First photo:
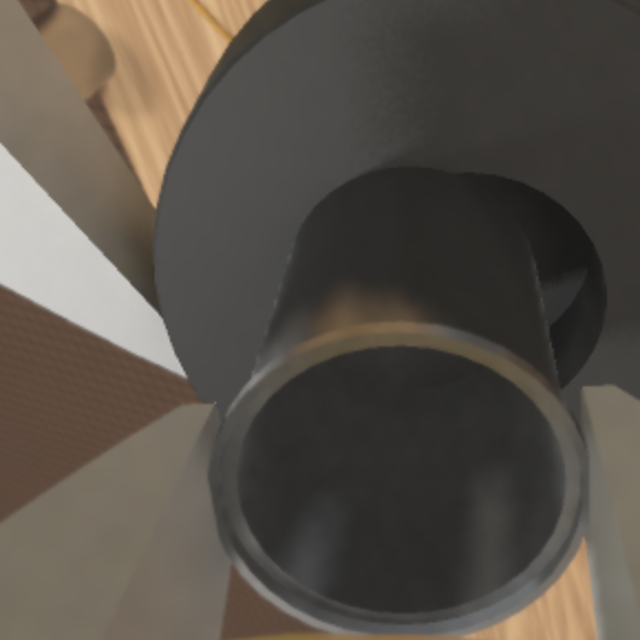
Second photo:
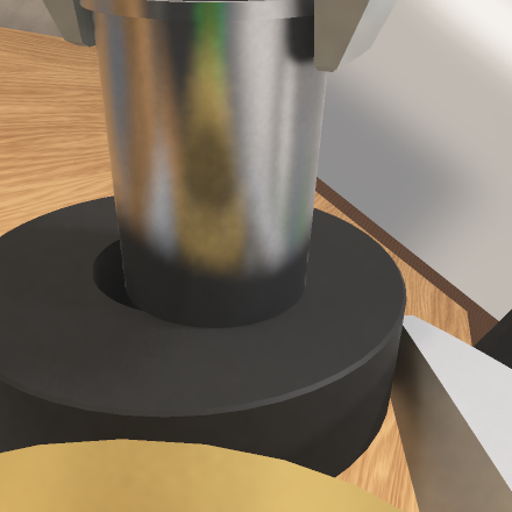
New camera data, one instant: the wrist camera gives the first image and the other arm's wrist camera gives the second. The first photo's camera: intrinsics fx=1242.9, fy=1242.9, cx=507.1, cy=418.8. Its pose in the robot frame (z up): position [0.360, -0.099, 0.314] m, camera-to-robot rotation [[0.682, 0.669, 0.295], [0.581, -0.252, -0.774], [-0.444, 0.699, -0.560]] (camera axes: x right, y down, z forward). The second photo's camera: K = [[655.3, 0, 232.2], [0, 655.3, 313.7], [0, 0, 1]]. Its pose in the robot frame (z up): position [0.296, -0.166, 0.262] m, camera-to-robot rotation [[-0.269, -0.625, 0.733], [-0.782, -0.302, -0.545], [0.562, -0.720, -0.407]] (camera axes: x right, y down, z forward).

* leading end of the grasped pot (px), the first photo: [412, 284]
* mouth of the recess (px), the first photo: [467, 305]
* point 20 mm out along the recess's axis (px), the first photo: [469, 383]
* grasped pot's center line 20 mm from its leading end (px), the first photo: [409, 361]
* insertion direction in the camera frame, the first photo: [-0.04, -0.54, 0.84]
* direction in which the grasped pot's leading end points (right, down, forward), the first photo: [-0.04, -0.54, 0.84]
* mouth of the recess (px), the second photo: [191, 263]
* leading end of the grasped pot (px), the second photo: [215, 278]
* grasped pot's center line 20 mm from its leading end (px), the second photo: [214, 172]
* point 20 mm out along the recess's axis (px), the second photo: [188, 160]
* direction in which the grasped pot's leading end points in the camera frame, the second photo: [-0.01, 0.85, 0.53]
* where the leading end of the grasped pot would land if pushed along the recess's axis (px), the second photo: [215, 279]
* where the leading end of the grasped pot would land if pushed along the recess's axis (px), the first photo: [413, 284]

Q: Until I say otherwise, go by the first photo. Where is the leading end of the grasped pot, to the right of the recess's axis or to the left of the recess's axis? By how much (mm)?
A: 7 mm left

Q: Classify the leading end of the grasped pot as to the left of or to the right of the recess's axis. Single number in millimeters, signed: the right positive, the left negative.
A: -7

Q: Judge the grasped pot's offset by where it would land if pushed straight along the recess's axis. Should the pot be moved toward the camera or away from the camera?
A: away from the camera

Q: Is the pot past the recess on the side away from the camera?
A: No

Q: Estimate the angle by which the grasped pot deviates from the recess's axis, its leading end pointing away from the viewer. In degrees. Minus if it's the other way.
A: 0

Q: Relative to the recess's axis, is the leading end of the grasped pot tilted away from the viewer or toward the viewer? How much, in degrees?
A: 0°

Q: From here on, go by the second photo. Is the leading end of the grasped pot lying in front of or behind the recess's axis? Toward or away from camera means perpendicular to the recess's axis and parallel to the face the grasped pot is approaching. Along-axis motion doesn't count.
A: in front

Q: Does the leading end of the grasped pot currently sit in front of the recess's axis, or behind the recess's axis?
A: in front
